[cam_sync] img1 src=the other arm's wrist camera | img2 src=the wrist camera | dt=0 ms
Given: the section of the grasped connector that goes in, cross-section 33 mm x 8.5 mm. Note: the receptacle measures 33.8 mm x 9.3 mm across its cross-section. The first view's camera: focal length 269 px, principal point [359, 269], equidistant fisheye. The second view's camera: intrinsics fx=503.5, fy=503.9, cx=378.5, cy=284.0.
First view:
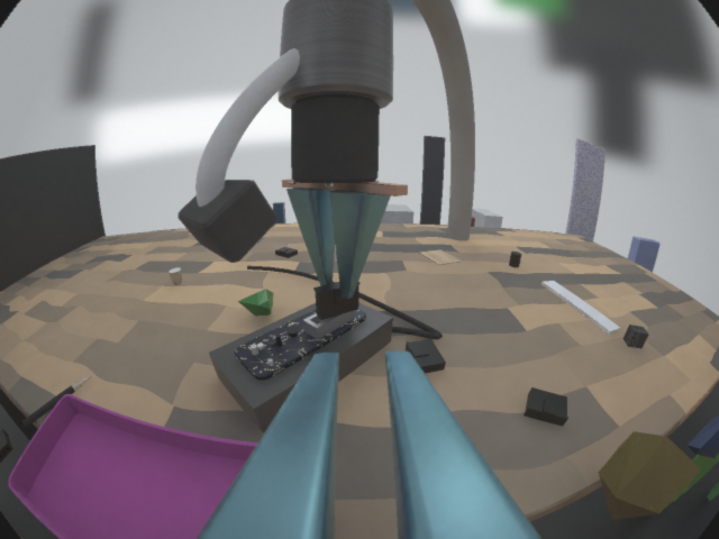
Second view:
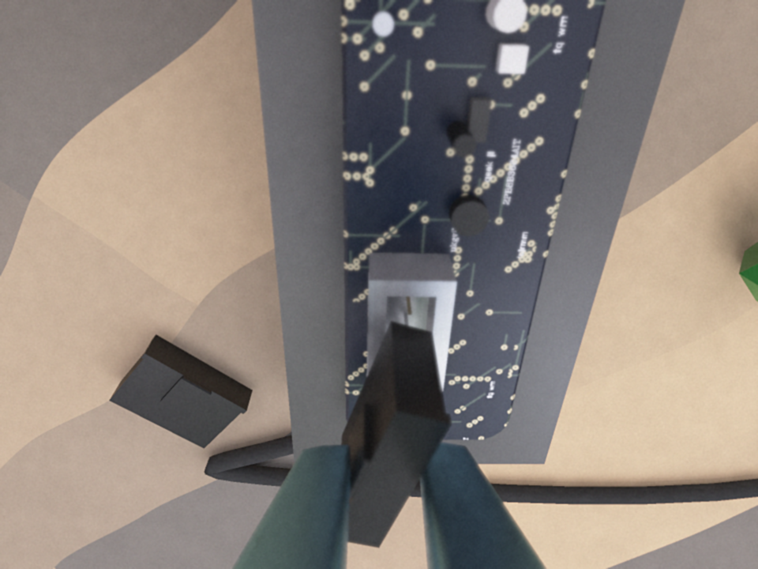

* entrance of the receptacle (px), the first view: [329, 313]
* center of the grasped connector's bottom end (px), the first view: [337, 312]
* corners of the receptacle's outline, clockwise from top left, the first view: [309, 319], [340, 303], [348, 307], [317, 324]
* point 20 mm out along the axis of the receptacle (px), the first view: [328, 290]
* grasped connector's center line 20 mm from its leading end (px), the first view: [337, 289]
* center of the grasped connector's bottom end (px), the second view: [383, 386]
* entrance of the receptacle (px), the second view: [406, 365]
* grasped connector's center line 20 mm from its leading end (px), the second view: [386, 466]
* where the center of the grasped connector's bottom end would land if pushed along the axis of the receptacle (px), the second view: [383, 384]
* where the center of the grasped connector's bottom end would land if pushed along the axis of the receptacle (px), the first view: [337, 313]
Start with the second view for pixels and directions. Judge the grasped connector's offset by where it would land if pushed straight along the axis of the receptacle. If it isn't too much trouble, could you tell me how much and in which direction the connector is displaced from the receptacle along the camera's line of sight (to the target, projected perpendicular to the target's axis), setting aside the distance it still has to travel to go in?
4.6 mm away from the camera
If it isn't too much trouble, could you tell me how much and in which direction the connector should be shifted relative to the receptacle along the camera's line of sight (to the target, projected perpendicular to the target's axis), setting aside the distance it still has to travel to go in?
4.6 mm toward the camera
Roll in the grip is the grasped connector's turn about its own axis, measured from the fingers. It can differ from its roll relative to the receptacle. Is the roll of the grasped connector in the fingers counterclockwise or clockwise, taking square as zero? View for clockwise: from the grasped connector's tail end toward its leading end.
clockwise
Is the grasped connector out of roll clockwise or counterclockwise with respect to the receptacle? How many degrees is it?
clockwise, 17°
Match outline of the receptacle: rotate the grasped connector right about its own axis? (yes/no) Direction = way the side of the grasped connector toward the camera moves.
no
